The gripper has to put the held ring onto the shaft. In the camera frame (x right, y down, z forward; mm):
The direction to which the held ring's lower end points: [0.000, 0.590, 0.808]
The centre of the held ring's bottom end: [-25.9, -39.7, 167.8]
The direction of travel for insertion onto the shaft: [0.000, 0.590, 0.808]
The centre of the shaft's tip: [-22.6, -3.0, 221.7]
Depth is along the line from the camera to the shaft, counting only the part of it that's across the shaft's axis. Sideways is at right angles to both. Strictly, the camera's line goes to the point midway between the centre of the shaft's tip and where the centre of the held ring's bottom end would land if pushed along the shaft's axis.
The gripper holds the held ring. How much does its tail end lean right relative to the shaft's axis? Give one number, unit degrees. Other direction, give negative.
0
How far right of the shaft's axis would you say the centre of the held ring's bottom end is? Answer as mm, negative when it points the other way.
-3.7
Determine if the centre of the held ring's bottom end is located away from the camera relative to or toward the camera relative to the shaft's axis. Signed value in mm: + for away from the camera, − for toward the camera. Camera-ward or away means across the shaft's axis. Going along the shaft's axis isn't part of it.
-1.5
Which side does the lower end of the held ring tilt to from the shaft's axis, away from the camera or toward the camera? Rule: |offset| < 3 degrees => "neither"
neither
